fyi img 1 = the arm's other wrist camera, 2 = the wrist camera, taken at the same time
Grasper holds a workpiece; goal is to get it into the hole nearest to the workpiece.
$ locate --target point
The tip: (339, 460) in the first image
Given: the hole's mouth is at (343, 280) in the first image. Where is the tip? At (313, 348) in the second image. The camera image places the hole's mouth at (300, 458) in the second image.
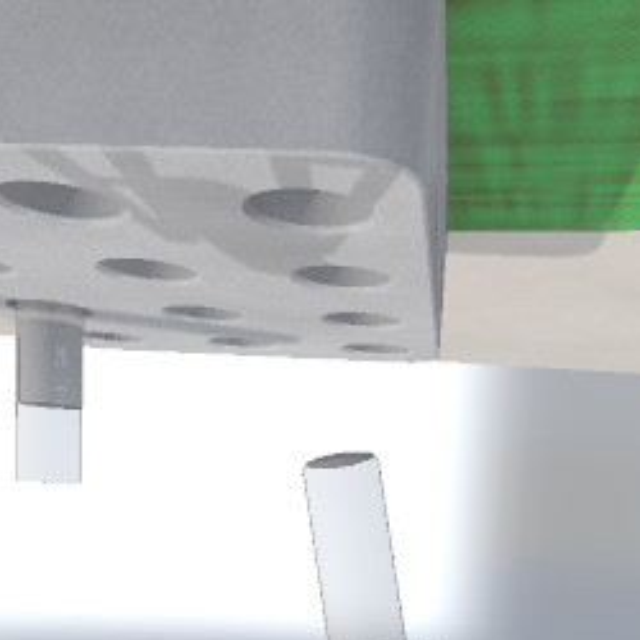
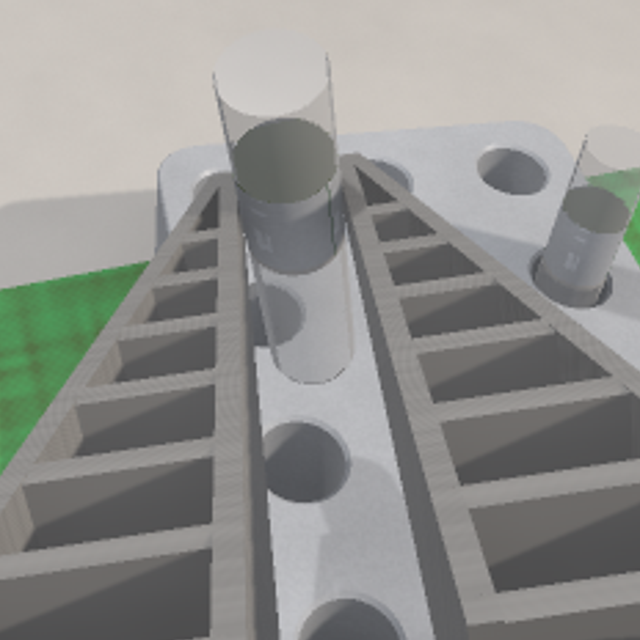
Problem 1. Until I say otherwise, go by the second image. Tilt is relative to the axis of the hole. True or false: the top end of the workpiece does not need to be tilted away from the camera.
False
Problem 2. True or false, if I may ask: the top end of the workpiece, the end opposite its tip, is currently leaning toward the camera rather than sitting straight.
True
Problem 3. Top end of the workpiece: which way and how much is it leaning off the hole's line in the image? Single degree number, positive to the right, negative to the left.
-9°
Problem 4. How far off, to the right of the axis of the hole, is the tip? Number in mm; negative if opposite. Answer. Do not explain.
-1
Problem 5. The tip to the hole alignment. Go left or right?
Right
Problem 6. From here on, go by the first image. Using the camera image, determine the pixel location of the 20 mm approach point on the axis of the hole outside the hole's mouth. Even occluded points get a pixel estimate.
(336, 405)
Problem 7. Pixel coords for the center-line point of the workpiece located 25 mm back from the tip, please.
(361, 607)
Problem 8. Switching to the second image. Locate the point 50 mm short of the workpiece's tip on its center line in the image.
(283, 151)
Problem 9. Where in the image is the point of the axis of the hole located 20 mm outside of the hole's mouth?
(313, 387)
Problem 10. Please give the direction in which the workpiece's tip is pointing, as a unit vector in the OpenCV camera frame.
[0.09, 0.64, 0.76]
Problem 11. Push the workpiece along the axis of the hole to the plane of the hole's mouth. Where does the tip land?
(294, 454)
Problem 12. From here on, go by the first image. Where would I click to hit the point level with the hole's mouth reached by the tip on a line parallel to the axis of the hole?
(349, 281)
